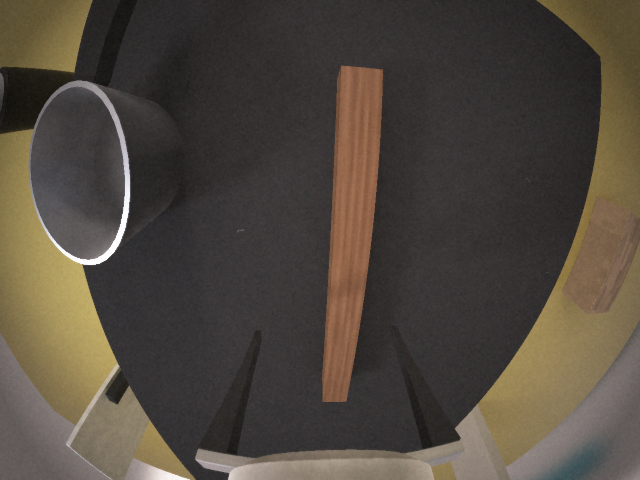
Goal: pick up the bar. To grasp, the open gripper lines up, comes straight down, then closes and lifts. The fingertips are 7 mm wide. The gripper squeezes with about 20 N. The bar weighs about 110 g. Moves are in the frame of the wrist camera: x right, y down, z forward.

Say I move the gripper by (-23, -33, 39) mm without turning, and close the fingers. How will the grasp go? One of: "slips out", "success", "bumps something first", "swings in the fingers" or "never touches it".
bumps something first

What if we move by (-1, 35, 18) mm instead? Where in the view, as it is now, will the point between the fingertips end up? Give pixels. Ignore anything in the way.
(323, 370)

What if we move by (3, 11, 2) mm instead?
(330, 348)
